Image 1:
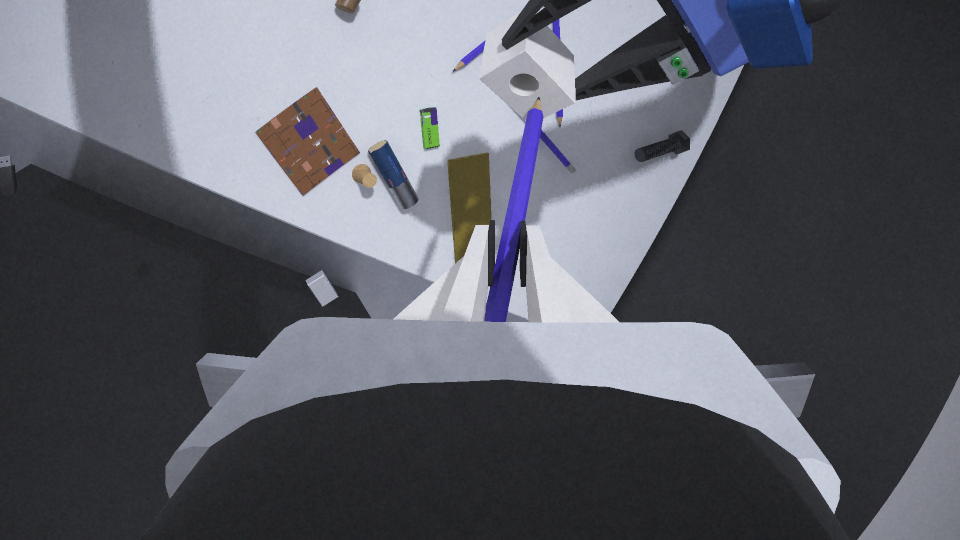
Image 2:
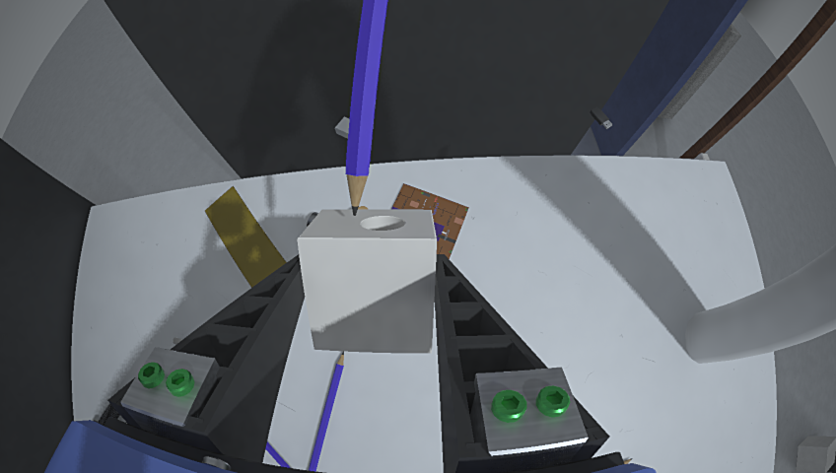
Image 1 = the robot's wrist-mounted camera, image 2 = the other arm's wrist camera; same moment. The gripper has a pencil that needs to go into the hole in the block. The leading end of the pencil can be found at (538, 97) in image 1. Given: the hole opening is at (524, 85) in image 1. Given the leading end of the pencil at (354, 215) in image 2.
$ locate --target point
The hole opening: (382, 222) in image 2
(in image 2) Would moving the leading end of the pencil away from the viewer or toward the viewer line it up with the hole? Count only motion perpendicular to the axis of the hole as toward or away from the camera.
away
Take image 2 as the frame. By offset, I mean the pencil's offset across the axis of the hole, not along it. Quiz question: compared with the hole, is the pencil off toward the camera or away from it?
Toward it
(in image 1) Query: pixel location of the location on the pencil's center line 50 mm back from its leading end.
(525, 166)
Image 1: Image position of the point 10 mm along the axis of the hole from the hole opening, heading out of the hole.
(523, 97)
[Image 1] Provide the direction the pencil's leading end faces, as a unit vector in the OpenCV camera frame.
[0.20, -0.85, 0.49]
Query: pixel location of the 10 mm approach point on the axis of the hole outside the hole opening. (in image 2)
(382, 193)
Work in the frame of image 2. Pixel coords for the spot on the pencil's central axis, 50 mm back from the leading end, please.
(368, 57)
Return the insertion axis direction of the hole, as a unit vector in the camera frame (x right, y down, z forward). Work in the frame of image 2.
[-0.02, 0.93, 0.36]
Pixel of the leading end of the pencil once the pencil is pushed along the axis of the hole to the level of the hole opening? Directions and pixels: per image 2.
(355, 225)
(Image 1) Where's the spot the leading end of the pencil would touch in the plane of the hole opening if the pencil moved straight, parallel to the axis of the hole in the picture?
(539, 93)
